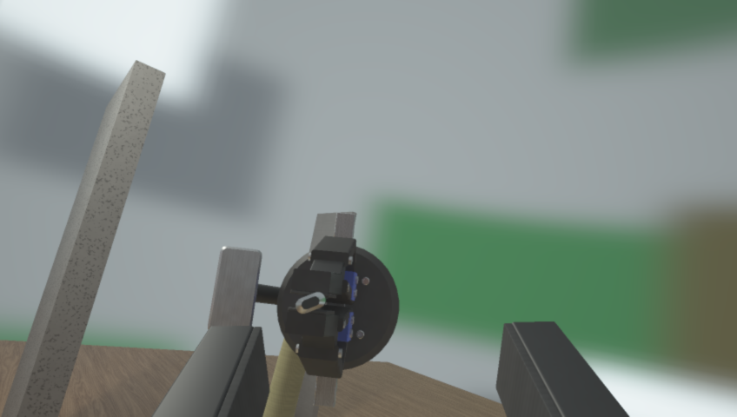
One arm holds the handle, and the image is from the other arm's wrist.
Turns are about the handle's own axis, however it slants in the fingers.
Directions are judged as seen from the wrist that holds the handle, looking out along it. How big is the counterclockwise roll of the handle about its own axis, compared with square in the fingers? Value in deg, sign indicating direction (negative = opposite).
-27
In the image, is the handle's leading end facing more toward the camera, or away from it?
toward
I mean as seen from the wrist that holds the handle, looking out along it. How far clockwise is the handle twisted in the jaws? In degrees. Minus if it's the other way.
+27
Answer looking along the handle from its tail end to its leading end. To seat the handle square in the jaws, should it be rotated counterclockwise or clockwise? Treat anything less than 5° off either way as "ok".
counterclockwise
